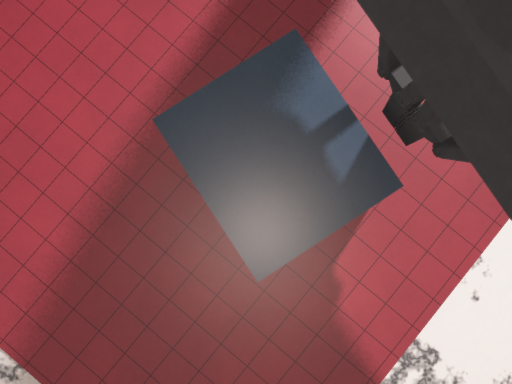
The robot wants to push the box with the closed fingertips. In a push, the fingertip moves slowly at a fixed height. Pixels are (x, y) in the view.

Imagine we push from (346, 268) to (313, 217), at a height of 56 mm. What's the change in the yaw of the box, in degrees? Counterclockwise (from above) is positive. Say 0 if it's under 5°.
0
